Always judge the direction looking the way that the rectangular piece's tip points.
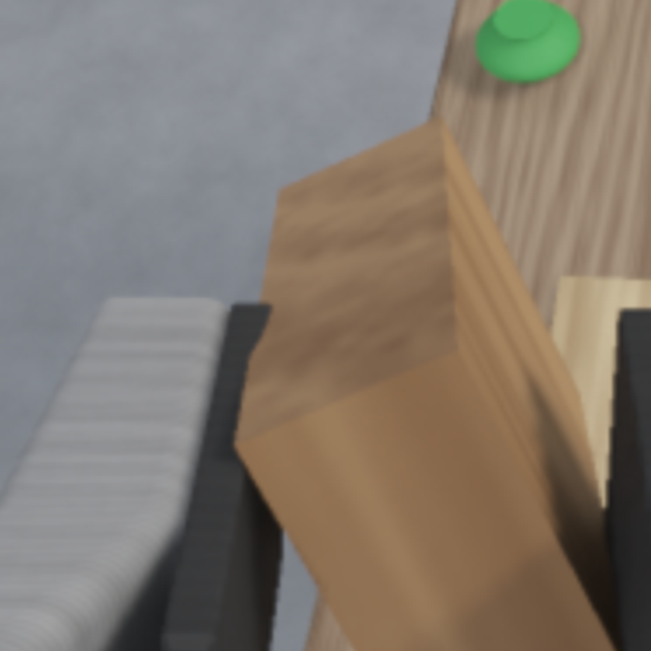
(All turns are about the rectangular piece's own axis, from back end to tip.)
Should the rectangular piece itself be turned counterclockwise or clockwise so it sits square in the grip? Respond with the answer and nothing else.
clockwise
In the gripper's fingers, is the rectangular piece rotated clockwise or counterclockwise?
counterclockwise
